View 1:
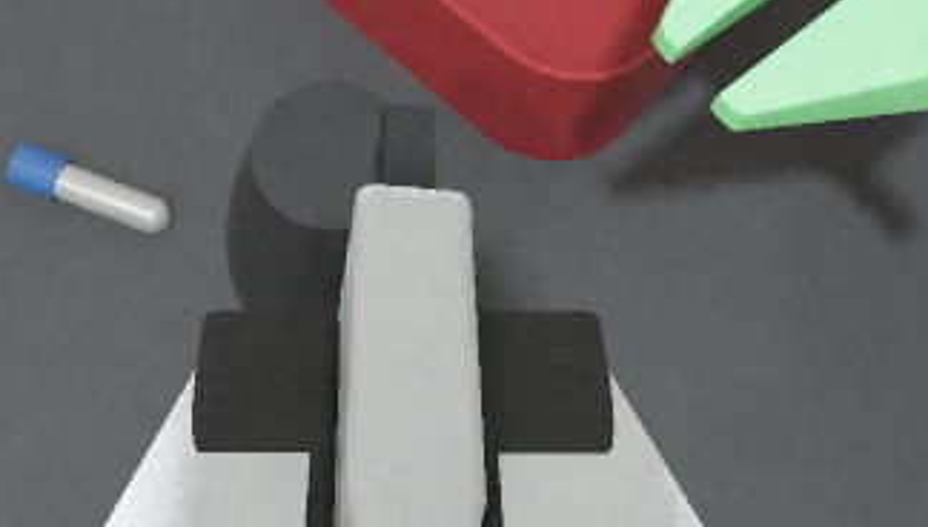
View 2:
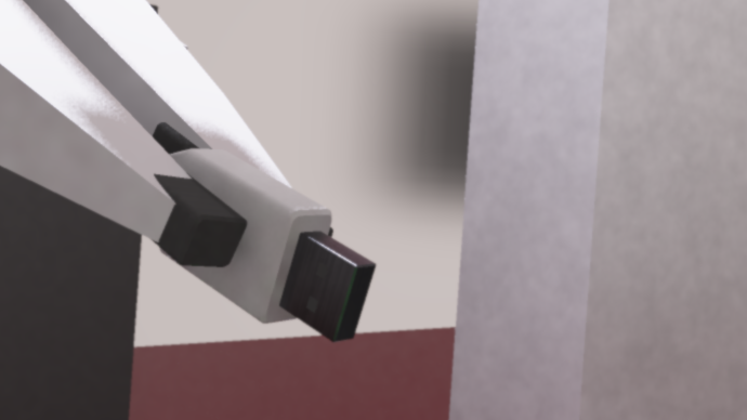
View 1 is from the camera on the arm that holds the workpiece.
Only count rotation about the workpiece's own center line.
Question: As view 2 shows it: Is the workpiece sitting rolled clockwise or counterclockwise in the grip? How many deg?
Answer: Counterclockwise, 7°
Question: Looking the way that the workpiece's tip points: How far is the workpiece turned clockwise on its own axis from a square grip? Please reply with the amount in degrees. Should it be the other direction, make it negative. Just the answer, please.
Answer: 7
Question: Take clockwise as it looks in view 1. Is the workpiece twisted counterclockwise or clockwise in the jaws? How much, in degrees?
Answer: Clockwise, 7°
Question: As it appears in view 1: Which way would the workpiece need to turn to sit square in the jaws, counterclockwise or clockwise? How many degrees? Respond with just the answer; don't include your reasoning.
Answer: Counterclockwise, 7°
